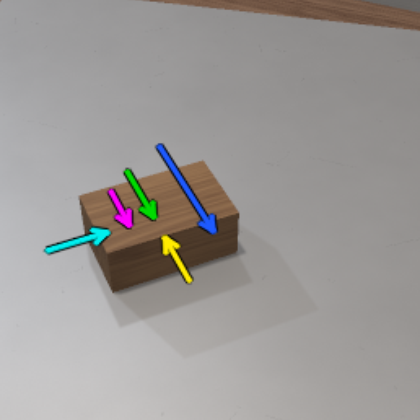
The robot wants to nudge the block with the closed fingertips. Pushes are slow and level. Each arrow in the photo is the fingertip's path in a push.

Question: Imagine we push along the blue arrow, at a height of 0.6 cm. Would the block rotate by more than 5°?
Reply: Yes.
